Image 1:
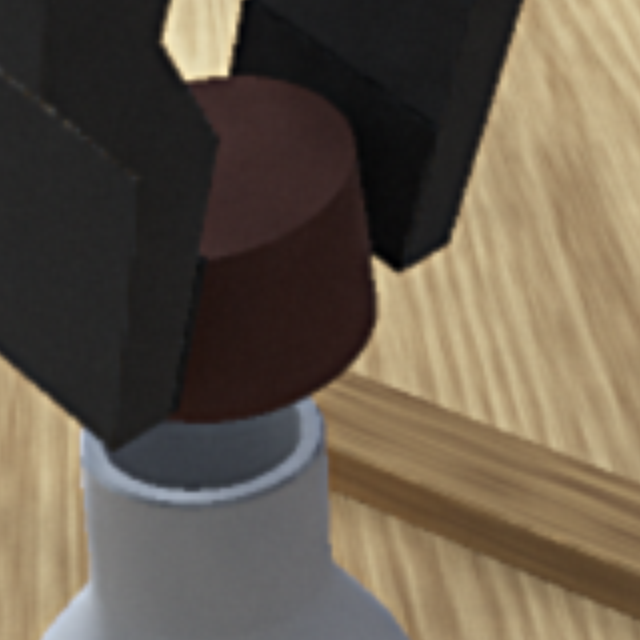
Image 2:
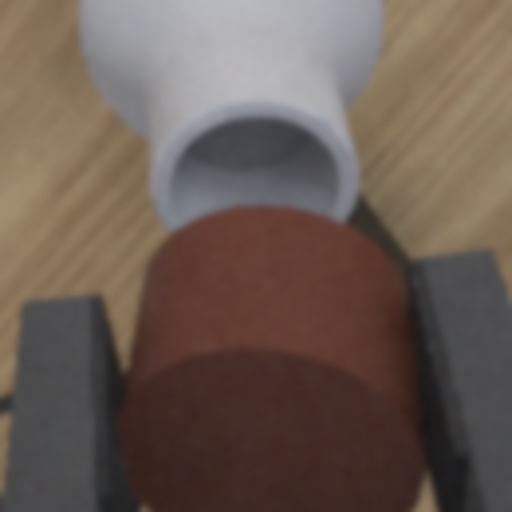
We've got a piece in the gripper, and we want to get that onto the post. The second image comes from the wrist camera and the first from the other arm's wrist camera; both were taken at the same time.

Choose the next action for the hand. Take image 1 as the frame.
Swing the piece's rear end 6° right and 7° away from the camera, pivoting on its leading end. Move the piece 3.0 mm left and 3.0 mm away from the camera. Then slide it straight on.
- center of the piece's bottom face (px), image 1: (228, 323)
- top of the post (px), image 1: (202, 431)
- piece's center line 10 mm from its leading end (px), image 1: (211, 234)
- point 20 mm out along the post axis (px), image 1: (189, 243)
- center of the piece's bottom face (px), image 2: (274, 307)
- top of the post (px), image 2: (255, 186)
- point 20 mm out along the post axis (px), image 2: (276, 326)
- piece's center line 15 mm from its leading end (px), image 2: (268, 437)
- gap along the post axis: 13.3 mm
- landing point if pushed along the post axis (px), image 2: (260, 217)
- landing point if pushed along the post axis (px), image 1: (236, 447)
